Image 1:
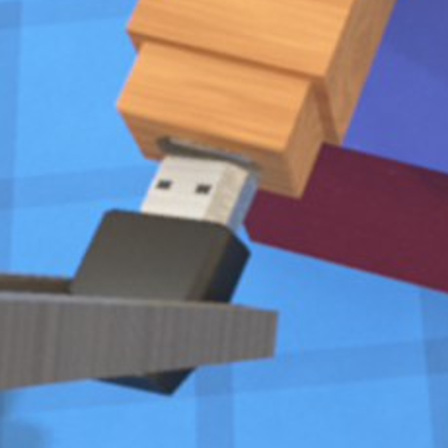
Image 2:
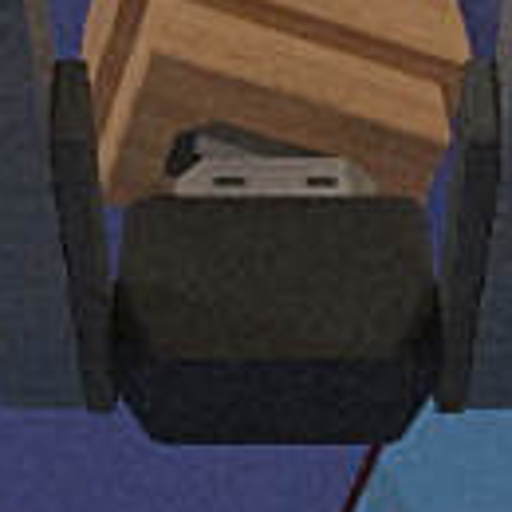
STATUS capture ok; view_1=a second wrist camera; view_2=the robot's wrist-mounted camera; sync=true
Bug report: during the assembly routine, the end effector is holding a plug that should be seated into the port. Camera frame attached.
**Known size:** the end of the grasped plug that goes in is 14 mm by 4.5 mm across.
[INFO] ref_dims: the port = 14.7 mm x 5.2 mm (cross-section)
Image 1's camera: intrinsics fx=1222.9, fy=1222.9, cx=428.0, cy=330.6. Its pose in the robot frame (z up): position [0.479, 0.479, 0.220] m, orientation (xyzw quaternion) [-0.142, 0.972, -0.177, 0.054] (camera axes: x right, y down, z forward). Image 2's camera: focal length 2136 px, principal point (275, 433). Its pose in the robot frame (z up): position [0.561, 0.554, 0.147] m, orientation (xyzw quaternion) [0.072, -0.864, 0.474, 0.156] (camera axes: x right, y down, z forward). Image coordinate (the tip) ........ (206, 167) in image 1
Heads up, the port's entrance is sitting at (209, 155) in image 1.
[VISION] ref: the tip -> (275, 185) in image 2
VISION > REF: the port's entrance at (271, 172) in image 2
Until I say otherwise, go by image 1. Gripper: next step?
Turn the plug 20 degrees clockwise, as seen from its back end. Then slide it straight in.
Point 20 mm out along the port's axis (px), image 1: (150, 295)
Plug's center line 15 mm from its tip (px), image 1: (159, 271)
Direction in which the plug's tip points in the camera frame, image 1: [0.32, -0.89, 0.33]
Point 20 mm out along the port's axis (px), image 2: (278, 311)
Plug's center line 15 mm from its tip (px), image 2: (275, 285)
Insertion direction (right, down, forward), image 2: [-0.02, -0.54, 0.84]
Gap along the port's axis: 0.18 cm
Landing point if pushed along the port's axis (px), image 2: (275, 174)
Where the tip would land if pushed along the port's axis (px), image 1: (211, 156)
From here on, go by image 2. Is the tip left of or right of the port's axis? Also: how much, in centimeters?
0.02 cm right
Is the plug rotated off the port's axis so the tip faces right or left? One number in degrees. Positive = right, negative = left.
1
